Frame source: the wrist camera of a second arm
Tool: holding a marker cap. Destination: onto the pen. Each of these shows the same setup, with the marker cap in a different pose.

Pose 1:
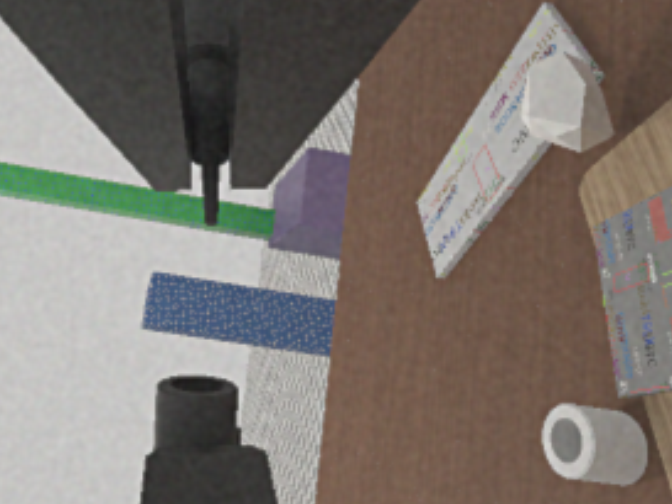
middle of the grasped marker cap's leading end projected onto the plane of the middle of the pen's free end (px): x=195, y=223
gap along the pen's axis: 23 mm

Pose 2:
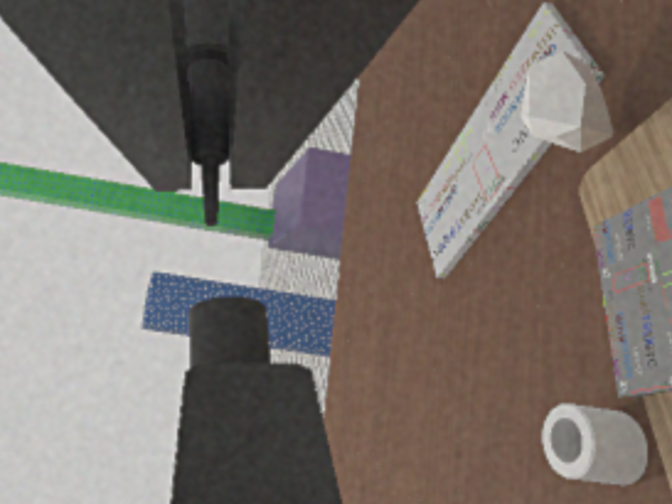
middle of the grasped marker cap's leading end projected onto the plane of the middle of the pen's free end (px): x=225, y=226
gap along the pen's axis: 12 mm

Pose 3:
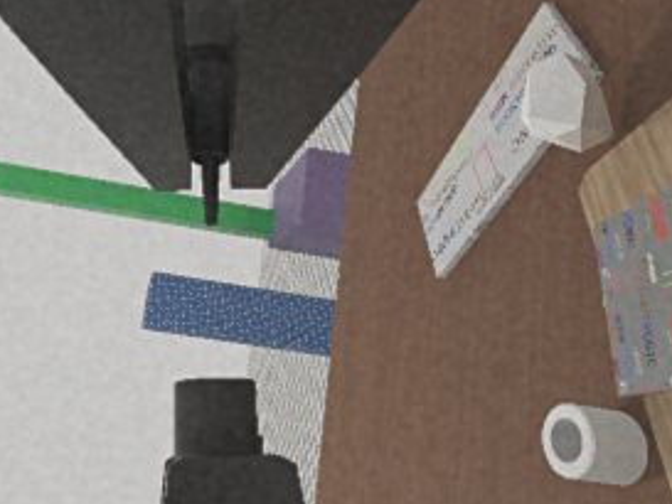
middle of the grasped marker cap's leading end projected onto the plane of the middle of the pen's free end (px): x=211, y=223
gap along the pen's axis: 22 mm

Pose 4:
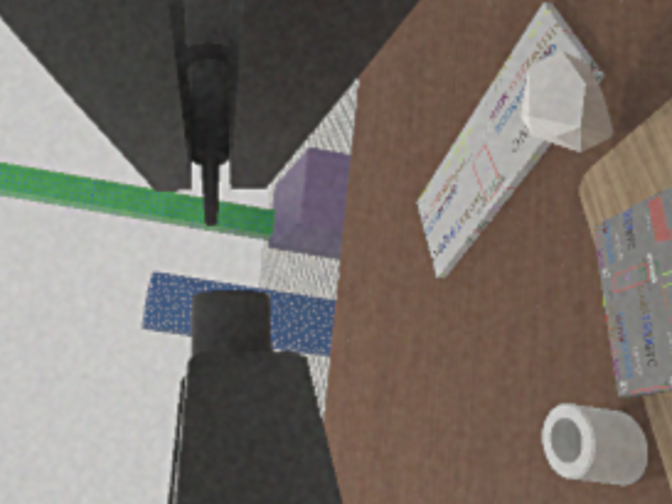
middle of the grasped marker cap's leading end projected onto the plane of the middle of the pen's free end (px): x=228, y=223
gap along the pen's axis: 11 mm

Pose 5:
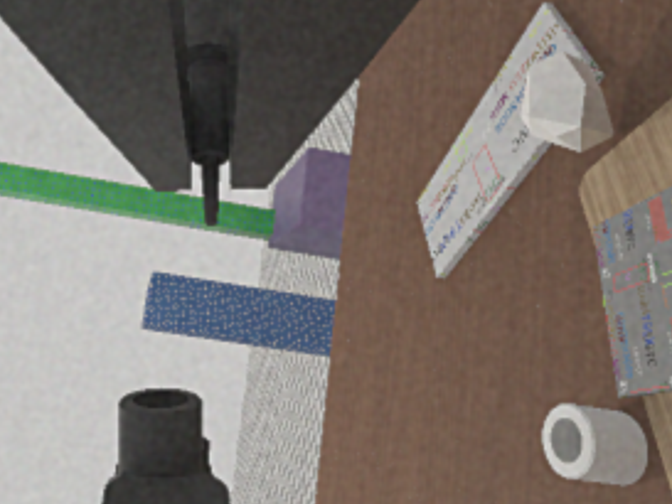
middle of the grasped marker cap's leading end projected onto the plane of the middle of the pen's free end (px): x=161, y=223
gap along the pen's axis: 25 mm

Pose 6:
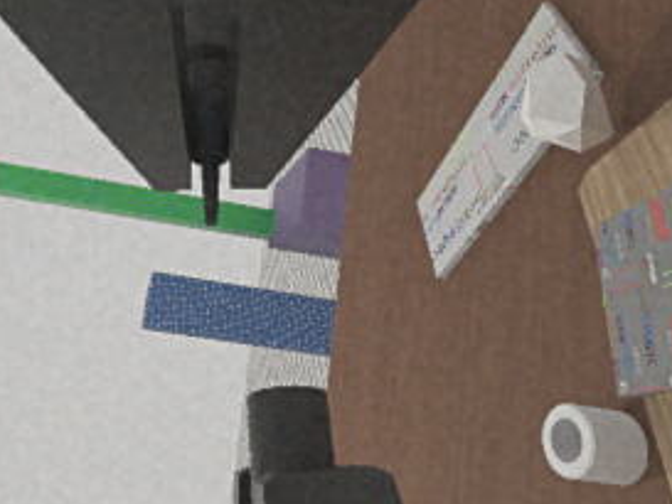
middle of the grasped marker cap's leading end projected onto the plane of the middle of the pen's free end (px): x=276, y=228
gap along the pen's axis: 24 mm
